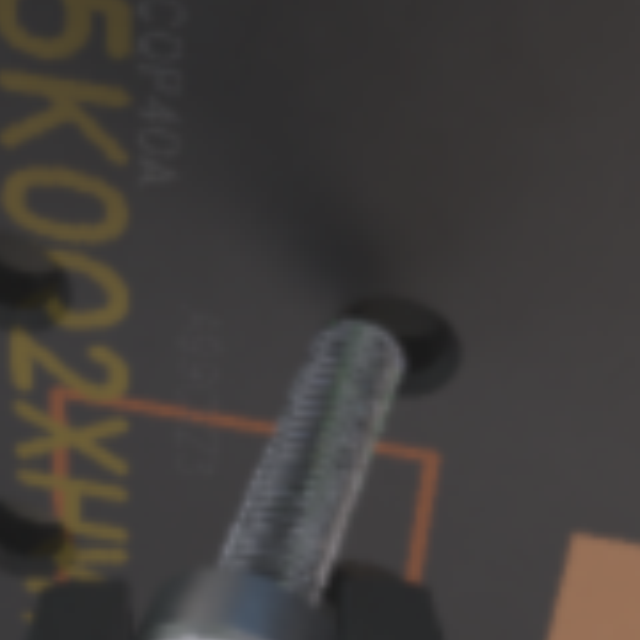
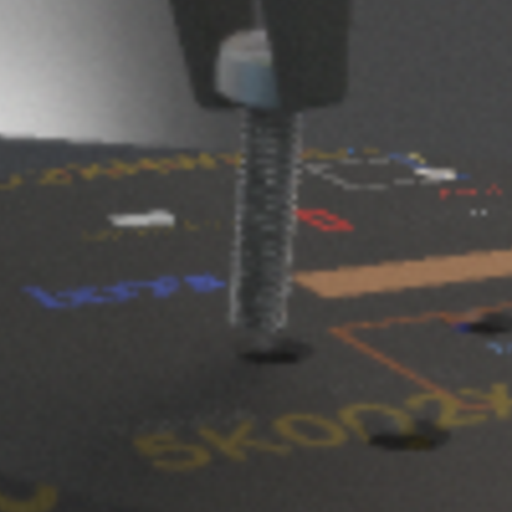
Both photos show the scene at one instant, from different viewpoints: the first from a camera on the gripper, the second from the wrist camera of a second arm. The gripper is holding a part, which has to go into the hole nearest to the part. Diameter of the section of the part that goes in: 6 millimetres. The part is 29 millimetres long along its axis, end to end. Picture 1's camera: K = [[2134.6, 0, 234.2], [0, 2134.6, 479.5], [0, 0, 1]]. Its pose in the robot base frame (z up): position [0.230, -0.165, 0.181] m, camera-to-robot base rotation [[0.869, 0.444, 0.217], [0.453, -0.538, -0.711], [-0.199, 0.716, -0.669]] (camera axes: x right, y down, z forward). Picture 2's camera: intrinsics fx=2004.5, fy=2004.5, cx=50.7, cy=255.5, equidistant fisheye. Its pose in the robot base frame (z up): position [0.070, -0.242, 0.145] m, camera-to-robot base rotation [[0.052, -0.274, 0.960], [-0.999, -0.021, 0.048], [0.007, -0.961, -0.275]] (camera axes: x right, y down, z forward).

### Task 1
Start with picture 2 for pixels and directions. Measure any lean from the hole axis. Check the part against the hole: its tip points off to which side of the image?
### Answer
Left
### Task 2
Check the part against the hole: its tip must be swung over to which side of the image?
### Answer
Right
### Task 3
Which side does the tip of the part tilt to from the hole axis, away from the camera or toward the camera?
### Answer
Away
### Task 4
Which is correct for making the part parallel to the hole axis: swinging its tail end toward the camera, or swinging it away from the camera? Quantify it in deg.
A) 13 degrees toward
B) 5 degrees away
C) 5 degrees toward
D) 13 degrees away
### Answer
B
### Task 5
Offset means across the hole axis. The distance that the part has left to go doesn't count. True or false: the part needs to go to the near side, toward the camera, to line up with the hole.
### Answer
False
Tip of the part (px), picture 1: (358, 352)
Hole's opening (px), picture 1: (393, 348)
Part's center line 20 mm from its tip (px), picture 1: (268, 583)
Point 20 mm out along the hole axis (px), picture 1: (342, 578)
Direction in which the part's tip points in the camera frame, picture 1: [0.29, -0.69, 0.66]
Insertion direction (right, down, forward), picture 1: [0.20, -0.72, 0.67]
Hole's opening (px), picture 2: (270, 350)
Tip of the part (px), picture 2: (256, 322)
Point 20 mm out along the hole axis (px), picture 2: (278, 159)
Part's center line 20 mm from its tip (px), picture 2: (272, 132)
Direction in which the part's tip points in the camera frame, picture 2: [-0.04, 0.93, 0.36]
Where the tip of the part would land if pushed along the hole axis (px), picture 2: (255, 358)
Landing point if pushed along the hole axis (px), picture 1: (368, 311)
